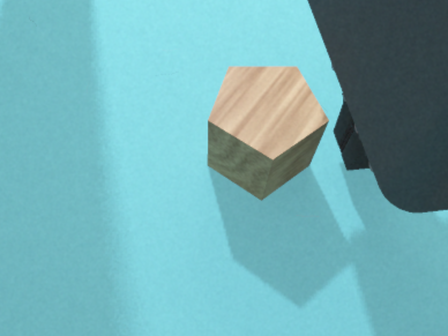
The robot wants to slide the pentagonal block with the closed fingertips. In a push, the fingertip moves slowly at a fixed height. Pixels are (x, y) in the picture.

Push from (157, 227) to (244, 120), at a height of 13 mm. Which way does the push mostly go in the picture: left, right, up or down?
up

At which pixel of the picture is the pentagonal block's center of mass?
(261, 129)

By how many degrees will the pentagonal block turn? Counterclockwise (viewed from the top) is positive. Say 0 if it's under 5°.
-48
